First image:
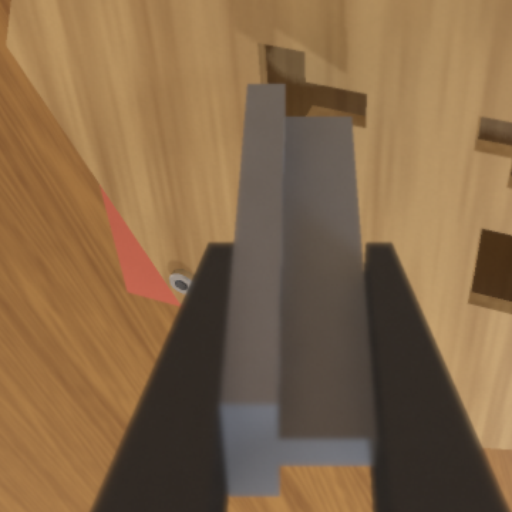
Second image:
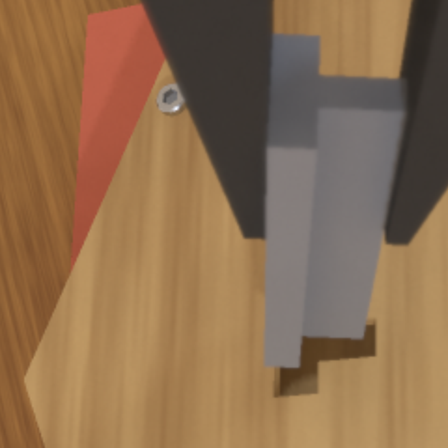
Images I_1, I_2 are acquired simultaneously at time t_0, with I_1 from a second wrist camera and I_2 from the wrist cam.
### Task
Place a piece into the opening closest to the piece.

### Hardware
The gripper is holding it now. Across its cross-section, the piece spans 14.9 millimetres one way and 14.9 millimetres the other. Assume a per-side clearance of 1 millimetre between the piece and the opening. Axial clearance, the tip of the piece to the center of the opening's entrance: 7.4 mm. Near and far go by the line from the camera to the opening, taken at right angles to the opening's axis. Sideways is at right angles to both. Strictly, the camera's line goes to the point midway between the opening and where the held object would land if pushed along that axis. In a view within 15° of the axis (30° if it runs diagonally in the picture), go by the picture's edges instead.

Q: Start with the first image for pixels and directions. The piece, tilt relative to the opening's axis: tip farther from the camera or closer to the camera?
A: Farther
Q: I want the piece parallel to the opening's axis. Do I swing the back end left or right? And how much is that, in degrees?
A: Left, 16°
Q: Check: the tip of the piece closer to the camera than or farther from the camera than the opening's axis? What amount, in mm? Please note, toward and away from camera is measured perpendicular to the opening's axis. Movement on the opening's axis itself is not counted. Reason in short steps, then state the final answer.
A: The first image: tip at (300, 129), opening at (312, 100)
The second image: tip at (314, 324), opening at (324, 342)
Let g be the gap along the axis, d the offset away from the first image's camera, and s the offset to the right in the first image
s ≈ 0.4 mm
In the first image it looks 4.5 mm out along the axis: 0.66 g + 0.75 d = 4.5
In the second image it looks 0.8 mm across the axis (right is positive): -0.9 d + 0.43 s = 0.8
Solving: g = 7.6 mm, d = -0.7 mm
Answer: Closer, 0.7 mm
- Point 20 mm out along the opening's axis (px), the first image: (264, 185)
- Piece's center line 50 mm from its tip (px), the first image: (300, 391)
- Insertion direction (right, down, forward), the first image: [0.34, -0.71, 0.62]
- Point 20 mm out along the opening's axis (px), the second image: (283, 298)
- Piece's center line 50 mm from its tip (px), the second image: (334, 134)
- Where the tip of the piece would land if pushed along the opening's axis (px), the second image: (328, 339)
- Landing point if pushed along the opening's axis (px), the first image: (316, 99)
